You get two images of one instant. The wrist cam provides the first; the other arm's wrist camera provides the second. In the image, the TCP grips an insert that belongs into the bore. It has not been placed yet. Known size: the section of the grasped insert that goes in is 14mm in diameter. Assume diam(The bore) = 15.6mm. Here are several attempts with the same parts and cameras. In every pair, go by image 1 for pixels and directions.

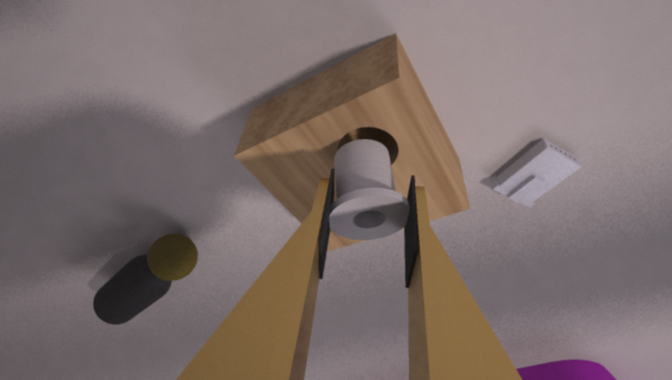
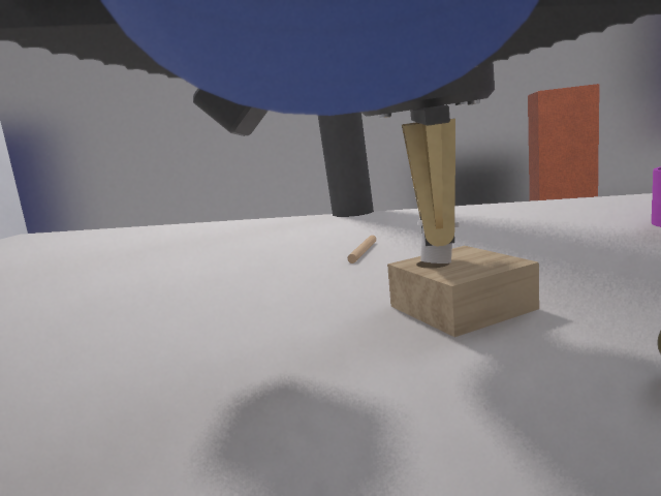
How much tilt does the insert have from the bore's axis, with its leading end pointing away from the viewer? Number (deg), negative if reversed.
-8
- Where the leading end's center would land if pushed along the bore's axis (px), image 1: (361, 154)

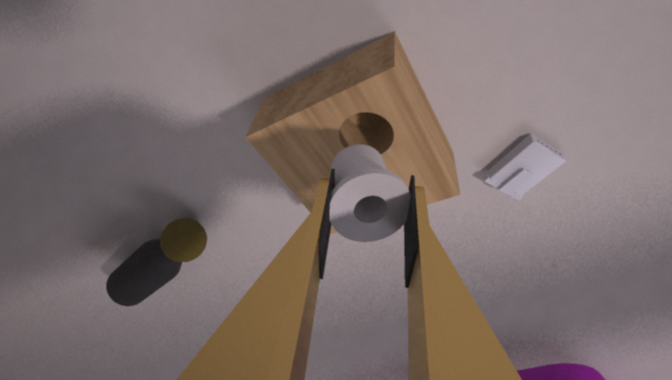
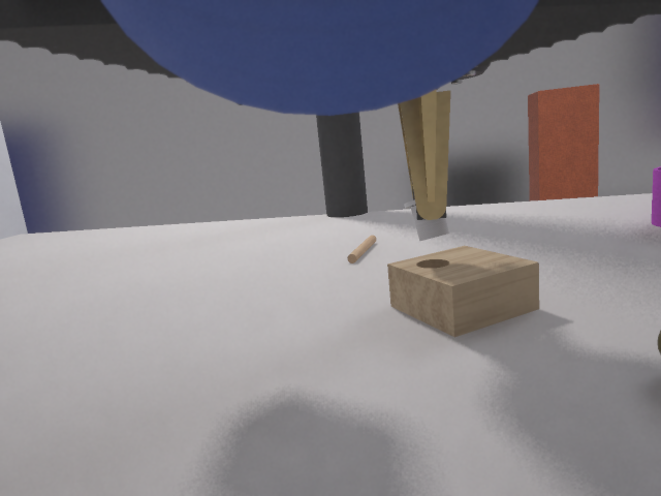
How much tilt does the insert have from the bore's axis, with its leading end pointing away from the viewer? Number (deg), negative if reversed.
11
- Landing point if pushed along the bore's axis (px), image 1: (360, 139)
